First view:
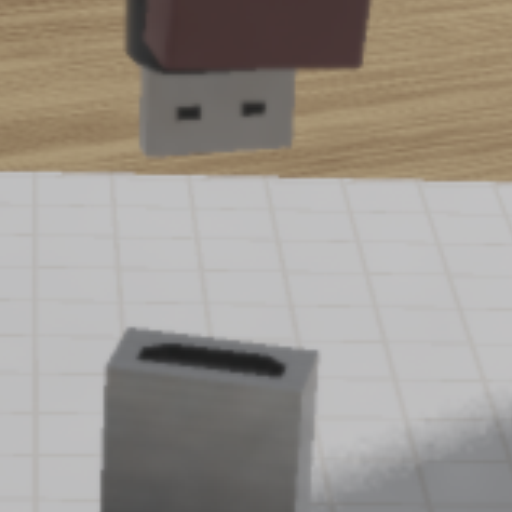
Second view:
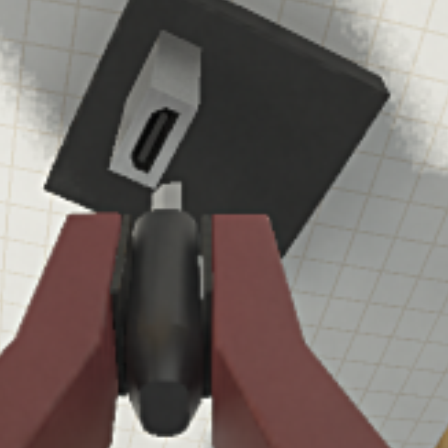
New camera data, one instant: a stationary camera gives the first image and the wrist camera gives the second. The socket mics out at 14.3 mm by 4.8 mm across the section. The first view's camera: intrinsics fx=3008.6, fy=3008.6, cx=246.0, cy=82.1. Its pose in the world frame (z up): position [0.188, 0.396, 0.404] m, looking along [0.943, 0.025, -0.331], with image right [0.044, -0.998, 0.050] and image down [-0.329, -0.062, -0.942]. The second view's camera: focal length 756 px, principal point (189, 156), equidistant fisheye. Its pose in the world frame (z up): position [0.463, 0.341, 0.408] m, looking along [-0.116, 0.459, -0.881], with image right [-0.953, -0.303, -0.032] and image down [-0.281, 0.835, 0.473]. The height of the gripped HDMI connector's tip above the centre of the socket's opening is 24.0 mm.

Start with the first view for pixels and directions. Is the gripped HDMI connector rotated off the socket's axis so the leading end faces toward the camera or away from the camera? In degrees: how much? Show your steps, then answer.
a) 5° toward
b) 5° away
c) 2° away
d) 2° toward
If it were straight, the gripped HDMI connector would be seen about 69° from end-on
It's seen about 67° from end-on
Its rear end leans 69 - 67 = 2° toward the camera, so its leading end points away from the camera
So: c

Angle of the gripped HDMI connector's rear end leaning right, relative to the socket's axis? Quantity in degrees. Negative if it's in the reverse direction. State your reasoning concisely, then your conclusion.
Leading end at (213, 144)
10 mm back along its center line: (217, 44)
If it were straight, that would be at (218, 42)
The difference has a component of 0.9 px left
At about 10.89 px/mm, that's 0.9 / 10.89 = 0.1 mm
Its rear end leans asin(0.1 / 10) = 1° that way, so its leading end points right
So: -1

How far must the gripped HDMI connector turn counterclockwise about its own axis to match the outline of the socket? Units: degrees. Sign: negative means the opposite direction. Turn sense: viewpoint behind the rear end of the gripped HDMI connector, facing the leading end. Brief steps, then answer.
Across its leading end, its midline runs from (139, 149) to (285, 139)
Matched to the socket, that would run from (139, 135) to (287, 152)
So it's rolled about 26° counterclockwise
So: -26

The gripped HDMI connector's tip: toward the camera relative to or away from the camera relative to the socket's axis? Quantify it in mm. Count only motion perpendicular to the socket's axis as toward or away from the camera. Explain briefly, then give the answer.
The first view: leading end at (213, 144), socket at (213, 358)
The second view: leading end at (167, 219), socket at (152, 139)
Let g be the gap along the axis, d the offset away from the first view's camera, and s the offset to the right in the first view
s ≈ -1.1 mm
In the first view it looks 19.9 mm out along the axis: 0.91 g + 0.42 d = 19.9
In the second view it looks 4.5 mm across the axis (right is positive): -0.99 d + 0.1 s = 4.5
Solving: g = 24.0 mm, d = -4.7 mm
So: Toward, 4.7 mm

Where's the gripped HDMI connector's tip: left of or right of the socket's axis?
Left
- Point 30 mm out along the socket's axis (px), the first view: (228, 67)
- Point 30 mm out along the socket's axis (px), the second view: (137, 228)
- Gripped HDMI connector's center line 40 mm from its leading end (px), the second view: (164, 407)
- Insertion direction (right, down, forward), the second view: [0.03, -0.47, 0.88]
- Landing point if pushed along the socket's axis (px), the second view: (174, 150)
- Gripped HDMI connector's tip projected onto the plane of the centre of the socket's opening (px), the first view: (201, 378)

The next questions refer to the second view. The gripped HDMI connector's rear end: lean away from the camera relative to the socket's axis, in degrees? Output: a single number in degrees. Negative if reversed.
+1
